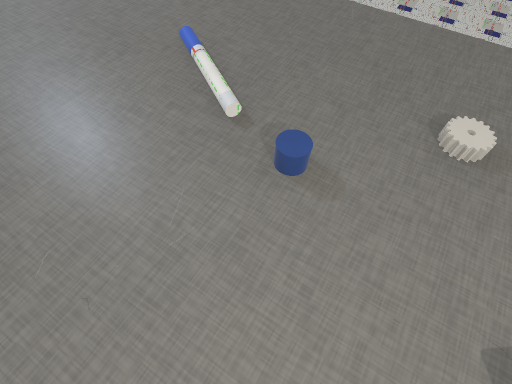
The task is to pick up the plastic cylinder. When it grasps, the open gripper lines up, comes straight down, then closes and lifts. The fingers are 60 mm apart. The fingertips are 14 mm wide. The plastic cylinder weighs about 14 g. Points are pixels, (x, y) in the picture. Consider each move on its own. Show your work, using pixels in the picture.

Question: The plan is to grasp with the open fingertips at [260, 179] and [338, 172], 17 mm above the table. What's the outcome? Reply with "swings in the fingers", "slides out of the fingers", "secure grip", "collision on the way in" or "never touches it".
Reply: Way in: clear.
Between the pads: nothing. They close 5 mm to the side of it.
Answer: never touches it

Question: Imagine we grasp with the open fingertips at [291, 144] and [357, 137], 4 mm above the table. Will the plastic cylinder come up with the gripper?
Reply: Way in: a finger hits the plastic cylinder at [295, 134].
Answer: No

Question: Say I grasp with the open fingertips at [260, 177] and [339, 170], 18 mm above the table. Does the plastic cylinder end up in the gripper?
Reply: Way in: clear.
Between the pads: nothing. They close 5 mm to the side of it.
Answer: No

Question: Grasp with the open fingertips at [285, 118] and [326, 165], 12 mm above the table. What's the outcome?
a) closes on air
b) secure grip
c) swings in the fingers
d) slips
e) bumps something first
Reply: Way in: clear.
The fingers overlap it by 11 mm from their tips.
They meet a corner or a slope.
That's too steep for friction to hold.
Answer: d

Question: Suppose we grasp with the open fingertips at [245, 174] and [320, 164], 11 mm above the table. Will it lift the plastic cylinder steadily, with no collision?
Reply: Way in: clear.
The fingers overlap it by 12 mm from their tips.
They meet a corner or a slope.
That's too steep for friction to hold.
Answer: No

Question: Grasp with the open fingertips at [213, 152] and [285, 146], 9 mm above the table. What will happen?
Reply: Way in: a finger hits the plastic cylinder at [289, 140].
Answer: A finger hits the plastic cylinder on the way in.
